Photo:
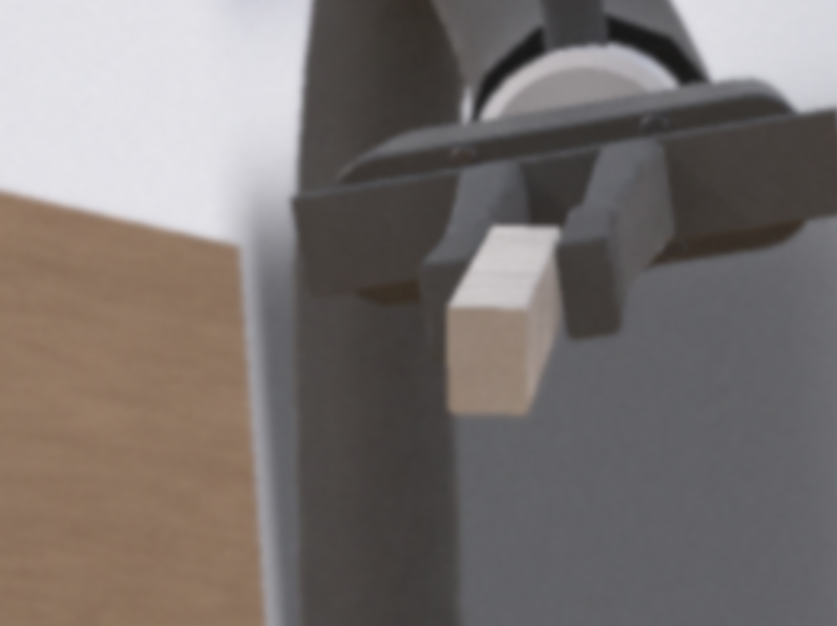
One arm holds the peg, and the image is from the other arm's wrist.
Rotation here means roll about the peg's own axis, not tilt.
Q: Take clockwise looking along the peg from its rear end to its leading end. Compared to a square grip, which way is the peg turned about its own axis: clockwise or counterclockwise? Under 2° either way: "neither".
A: Counterclockwise
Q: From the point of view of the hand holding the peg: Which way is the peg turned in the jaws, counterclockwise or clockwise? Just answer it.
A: Counterclockwise
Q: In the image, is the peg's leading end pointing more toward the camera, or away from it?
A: Toward
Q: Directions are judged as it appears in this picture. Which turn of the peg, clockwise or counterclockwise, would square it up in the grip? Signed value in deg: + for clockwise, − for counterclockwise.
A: -9
